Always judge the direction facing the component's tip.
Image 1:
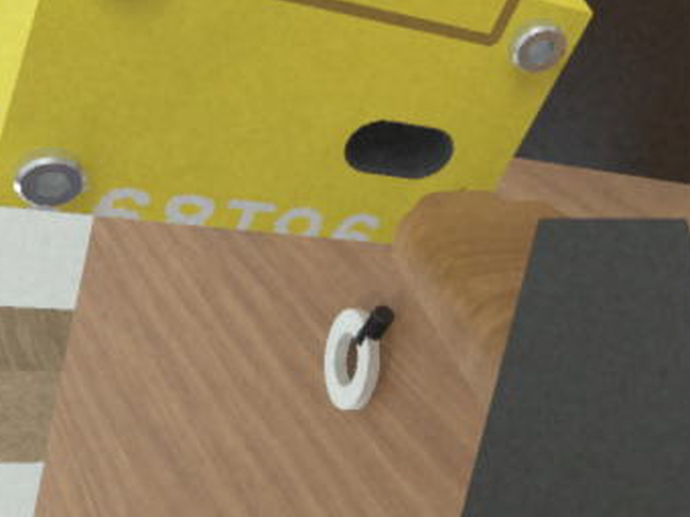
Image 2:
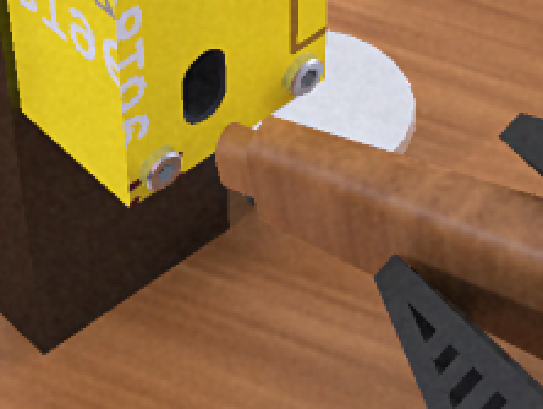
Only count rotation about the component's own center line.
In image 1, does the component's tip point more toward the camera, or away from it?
Away
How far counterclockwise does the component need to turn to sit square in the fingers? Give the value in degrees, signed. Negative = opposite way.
-23
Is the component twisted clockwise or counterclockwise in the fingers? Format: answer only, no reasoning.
Counterclockwise
